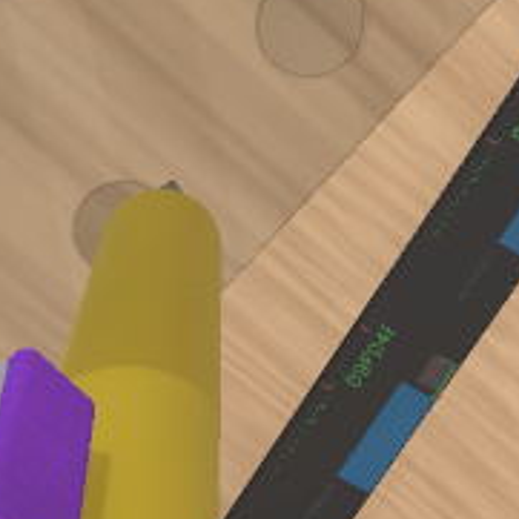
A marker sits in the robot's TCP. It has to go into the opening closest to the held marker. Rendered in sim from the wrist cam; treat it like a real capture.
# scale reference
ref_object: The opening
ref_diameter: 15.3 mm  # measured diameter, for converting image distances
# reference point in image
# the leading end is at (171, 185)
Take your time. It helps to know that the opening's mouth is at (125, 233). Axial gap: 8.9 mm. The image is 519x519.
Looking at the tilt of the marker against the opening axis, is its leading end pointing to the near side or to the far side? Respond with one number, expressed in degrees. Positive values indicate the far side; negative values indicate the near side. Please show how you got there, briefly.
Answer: If it were straight, the marker would be seen about 15° from end-on
It's seen about 13° from end-on
Its back end leans 15 - 13 = 2° to the near side, so its leading end points to the far side
=> 2
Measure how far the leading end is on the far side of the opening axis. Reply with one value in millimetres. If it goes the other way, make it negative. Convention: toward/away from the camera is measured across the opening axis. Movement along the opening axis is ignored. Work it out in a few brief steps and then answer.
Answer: Leading end at (171, 185), opening at (125, 233)
Gap along the axis ≈ 8.9 mm
Pushed straight in, it lands at (171, 170)
Its miss has a component of 65.0 px to the near side
Scale that way ≈ 6.42 px/mm
Offset = 65.0 / 6.42 = 10.1 mm
=> -10.1
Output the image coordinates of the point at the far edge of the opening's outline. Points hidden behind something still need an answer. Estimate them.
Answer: (123, 280)
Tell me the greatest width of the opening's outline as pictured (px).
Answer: 101
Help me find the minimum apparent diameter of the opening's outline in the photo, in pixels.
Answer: 96
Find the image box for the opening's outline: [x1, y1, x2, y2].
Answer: [75, 184, 175, 280]
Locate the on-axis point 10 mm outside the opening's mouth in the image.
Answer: (123, 253)
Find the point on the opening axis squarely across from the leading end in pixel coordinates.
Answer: (124, 250)
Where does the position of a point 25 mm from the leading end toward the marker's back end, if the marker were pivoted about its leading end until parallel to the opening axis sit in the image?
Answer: (172, 236)
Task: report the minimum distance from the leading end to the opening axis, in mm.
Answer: 12.0
